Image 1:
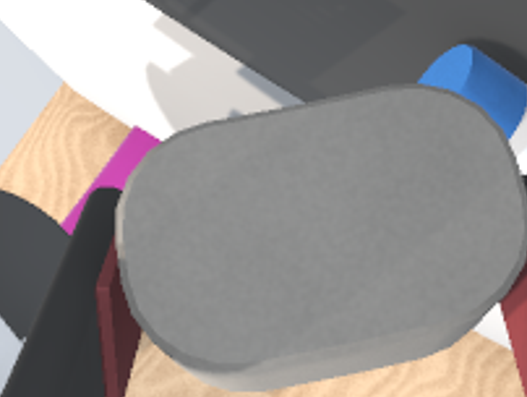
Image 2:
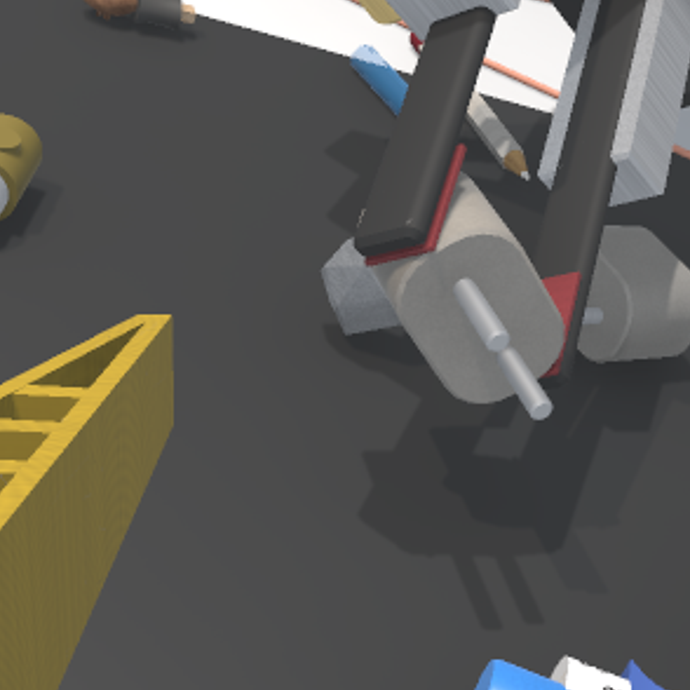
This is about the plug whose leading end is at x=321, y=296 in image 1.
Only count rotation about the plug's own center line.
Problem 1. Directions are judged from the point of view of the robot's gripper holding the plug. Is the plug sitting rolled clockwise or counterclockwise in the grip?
counterclockwise
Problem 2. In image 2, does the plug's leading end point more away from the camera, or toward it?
toward
